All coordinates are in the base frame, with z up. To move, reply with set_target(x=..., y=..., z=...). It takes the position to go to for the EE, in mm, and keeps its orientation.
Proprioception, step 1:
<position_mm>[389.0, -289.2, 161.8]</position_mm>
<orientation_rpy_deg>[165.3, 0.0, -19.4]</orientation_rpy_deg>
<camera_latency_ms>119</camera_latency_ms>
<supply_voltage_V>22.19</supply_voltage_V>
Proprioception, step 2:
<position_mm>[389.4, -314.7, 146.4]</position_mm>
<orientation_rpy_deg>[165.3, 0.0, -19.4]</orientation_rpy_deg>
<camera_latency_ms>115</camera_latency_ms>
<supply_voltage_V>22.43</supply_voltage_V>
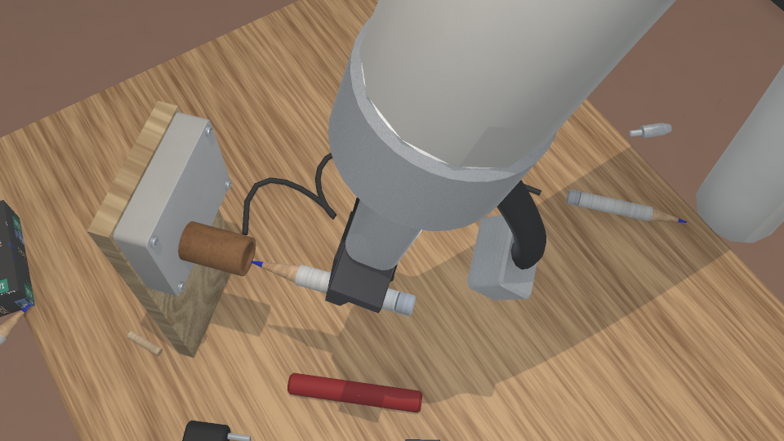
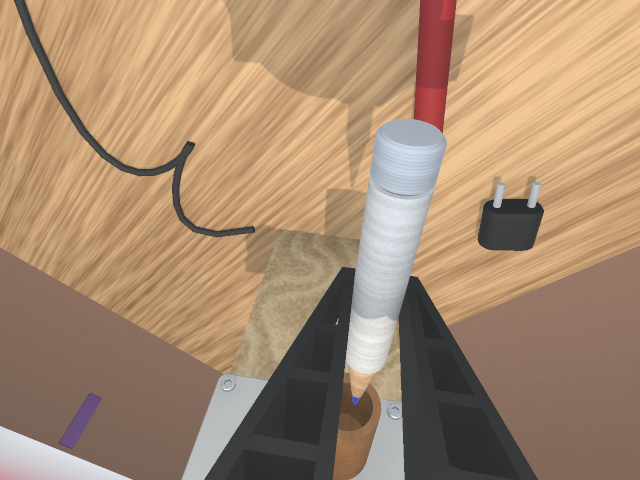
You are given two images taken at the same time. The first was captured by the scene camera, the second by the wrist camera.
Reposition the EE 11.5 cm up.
set_target(x=389.4, y=-314.7, z=261.4)

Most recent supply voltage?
22.43 V
